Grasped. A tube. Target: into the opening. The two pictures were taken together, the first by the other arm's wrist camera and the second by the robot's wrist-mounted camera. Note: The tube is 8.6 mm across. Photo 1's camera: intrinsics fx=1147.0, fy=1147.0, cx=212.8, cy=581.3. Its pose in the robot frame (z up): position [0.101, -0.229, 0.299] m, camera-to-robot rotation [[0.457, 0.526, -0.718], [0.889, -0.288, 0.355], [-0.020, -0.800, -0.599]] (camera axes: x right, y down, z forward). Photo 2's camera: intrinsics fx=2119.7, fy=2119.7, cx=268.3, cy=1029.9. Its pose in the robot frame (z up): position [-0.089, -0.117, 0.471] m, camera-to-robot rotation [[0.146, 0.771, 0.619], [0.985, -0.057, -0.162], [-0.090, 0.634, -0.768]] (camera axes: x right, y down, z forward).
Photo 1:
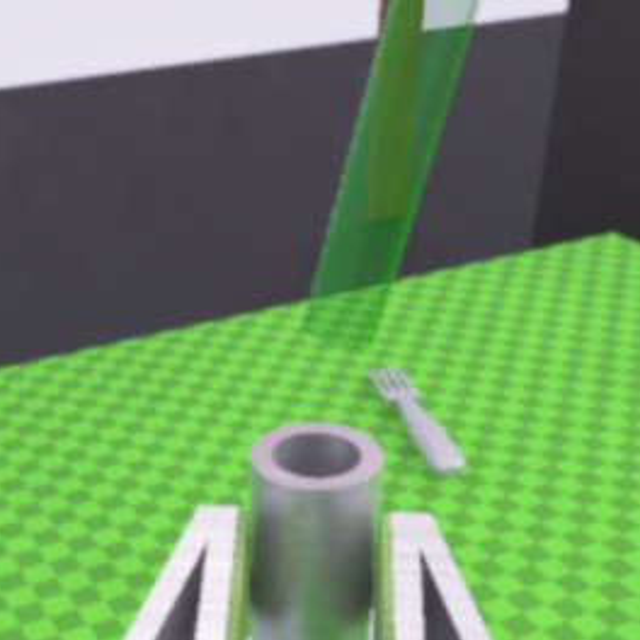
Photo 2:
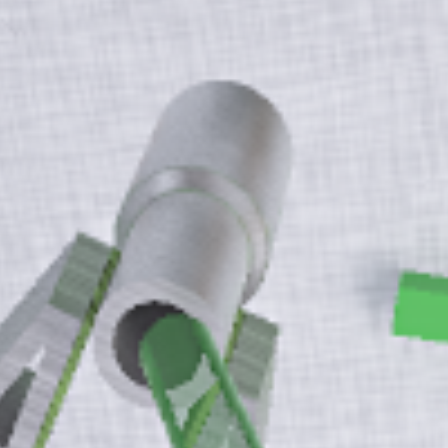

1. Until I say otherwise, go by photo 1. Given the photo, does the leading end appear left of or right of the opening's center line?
right
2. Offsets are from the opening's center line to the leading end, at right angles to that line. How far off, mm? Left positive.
-1.9 mm
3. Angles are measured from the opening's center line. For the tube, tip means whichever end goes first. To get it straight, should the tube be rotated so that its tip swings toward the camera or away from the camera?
Away from the camera
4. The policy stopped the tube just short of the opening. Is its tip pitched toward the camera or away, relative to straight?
Its tip is pitched toward the camera.
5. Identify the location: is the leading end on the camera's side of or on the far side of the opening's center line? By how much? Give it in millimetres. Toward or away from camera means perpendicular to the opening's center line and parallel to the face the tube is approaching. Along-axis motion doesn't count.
5.6 mm to the far side
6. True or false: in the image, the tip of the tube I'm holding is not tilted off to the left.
False
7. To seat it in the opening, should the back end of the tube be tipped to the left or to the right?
left
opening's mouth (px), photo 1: (316, 454)
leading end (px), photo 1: (337, 335)
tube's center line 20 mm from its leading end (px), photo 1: (389, 158)
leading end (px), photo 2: (177, 352)
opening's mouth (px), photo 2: (157, 346)
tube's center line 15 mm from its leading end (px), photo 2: (198, 403)
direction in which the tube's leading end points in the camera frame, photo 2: [-0.18, -0.60, 0.78]
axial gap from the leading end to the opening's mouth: 12.6 mm
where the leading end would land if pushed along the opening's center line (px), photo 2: (191, 311)
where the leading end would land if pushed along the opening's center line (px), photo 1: (333, 432)
